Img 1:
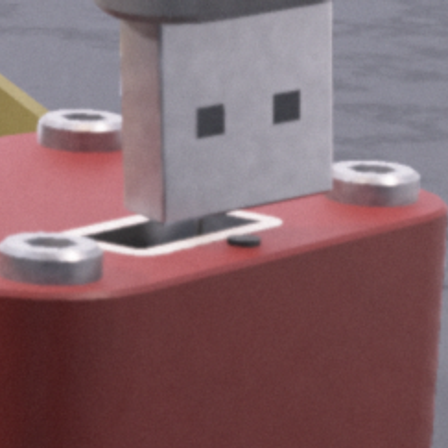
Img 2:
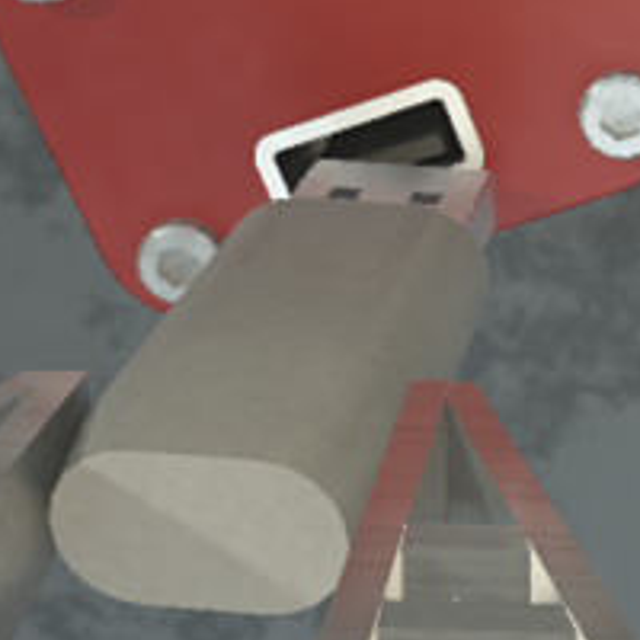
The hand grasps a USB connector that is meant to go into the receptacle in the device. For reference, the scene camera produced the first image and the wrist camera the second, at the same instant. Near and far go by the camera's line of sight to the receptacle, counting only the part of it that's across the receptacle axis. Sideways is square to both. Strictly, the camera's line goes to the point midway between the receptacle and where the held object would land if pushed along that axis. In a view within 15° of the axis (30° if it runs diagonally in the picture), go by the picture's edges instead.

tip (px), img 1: (228, 201)
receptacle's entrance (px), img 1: (170, 229)
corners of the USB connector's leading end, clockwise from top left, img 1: (121, 209), (292, 176), (334, 193), (162, 227)
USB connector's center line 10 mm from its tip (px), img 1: (226, 32)
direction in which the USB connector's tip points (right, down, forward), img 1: [0.03, 0.92, 0.40]
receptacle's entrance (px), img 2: (369, 156)
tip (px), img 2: (406, 194)
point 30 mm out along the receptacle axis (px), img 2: (283, 345)
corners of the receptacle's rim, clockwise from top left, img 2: (270, 152), (441, 94), (469, 160), (299, 217)
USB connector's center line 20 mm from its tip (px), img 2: (325, 326)
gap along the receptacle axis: 2 mm
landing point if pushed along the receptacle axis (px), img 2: (410, 185)
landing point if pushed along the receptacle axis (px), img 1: (227, 233)
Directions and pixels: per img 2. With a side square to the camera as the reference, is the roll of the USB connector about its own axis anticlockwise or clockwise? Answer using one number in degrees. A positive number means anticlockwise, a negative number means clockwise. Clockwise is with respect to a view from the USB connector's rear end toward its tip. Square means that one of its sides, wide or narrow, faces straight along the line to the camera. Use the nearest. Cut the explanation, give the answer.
30
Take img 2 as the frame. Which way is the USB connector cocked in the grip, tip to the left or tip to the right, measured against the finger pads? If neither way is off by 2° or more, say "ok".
right
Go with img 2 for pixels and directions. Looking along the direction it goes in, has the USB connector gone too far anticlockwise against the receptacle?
No
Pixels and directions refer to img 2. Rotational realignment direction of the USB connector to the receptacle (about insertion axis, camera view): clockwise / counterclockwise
counterclockwise
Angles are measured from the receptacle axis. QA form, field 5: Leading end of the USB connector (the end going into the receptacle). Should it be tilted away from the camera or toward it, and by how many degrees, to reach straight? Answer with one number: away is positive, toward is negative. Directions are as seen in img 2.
4°
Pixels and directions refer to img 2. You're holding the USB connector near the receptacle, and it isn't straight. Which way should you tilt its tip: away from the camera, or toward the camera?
away
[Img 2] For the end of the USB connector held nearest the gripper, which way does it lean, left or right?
left
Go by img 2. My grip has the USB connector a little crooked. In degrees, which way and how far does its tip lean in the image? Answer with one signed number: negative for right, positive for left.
-5°
